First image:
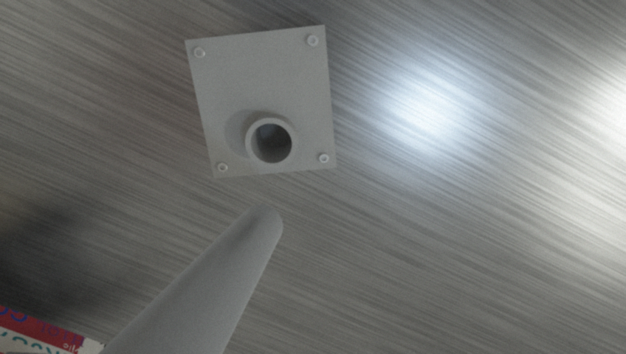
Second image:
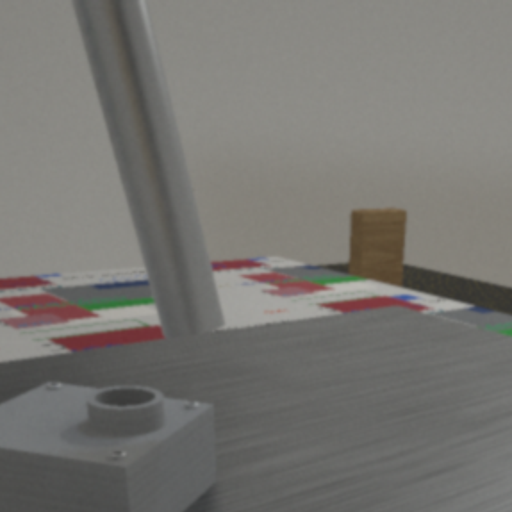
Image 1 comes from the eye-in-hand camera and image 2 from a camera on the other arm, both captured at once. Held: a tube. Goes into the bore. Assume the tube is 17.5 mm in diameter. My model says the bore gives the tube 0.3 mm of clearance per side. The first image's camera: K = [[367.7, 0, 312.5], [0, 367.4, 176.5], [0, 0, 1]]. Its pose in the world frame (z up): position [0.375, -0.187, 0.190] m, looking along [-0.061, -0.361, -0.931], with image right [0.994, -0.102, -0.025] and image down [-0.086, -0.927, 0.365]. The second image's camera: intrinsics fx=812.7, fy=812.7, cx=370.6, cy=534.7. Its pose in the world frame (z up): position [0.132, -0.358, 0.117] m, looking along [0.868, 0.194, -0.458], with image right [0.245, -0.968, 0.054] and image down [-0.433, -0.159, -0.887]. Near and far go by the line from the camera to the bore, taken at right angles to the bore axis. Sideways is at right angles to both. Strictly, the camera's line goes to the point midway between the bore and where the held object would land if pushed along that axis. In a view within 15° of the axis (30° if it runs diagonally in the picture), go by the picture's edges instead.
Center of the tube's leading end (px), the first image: (261, 225)
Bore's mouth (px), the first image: (271, 143)
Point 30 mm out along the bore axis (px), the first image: (260, 167)
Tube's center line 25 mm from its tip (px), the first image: (245, 246)
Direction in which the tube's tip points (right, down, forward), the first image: [0.07, -0.15, 0.99]
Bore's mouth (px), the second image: (125, 396)
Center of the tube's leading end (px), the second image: (194, 330)
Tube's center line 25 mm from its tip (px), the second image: (170, 237)
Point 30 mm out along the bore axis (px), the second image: (116, 297)
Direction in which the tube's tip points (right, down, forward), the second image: [0.17, 0.89, 0.42]
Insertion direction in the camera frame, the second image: [-0.05, 0.89, 0.46]
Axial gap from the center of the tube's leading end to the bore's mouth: 24.4 mm
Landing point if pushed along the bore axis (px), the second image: (198, 412)
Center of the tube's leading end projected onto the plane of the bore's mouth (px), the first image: (269, 199)

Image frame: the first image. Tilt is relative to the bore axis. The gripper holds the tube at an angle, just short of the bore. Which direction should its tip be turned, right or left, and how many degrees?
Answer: Left, 6.8 degrees

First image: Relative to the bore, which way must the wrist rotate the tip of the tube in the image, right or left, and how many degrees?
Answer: Left, 6.8 degrees

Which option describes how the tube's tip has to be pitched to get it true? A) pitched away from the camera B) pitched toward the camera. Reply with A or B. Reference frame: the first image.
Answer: B

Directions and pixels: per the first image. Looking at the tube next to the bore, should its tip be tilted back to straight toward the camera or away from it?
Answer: Its tip should be tilted back toward the camera.

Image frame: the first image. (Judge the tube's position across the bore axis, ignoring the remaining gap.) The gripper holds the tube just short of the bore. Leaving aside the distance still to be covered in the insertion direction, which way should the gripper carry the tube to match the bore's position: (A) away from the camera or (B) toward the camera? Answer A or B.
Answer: B

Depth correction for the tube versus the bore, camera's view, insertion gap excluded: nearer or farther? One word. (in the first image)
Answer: nearer
